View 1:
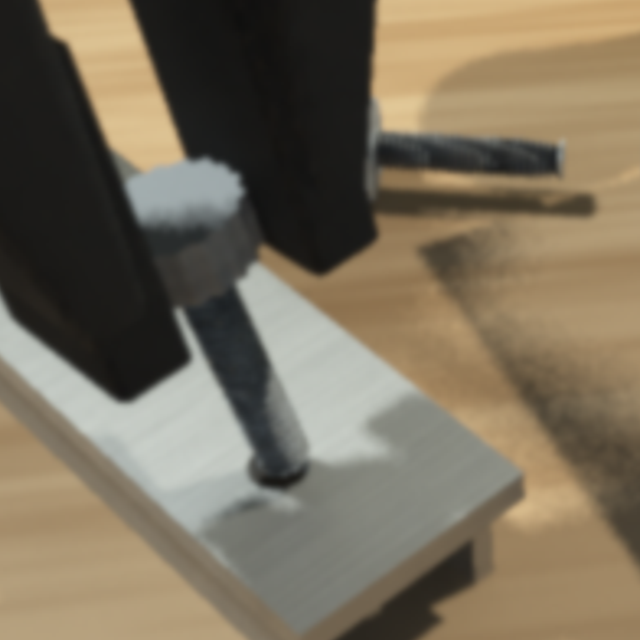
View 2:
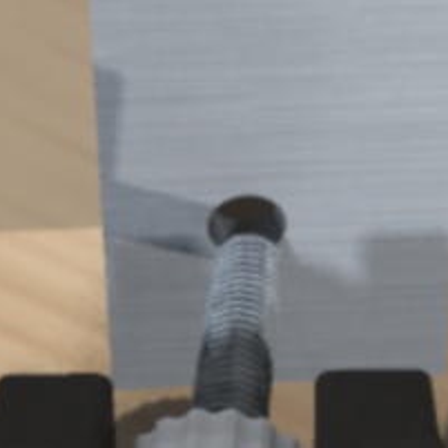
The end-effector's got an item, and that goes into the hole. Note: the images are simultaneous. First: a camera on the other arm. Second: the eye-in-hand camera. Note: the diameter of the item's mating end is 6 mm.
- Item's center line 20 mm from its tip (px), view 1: (217, 315)
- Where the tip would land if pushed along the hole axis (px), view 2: (247, 239)
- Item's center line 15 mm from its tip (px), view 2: (234, 377)
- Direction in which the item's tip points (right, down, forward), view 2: [0.04, -0.34, 0.94]
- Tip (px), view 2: (249, 262)

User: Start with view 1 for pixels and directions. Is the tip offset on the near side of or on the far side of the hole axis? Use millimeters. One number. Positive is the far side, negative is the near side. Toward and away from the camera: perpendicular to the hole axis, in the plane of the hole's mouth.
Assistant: -1.3

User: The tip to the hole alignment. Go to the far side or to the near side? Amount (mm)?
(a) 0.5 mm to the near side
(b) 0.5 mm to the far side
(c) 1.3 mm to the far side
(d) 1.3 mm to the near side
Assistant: c
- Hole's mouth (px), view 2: (246, 225)

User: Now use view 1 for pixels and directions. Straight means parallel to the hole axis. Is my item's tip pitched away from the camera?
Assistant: No.

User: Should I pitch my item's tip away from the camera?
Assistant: Yes.
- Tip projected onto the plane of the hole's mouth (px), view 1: (287, 473)
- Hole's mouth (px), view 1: (278, 466)

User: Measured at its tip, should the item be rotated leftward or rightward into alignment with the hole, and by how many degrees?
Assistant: Leftward, 10°
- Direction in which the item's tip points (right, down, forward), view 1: [0.16, 0.64, 0.75]
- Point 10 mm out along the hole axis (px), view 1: (265, 401)
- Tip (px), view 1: (284, 455)
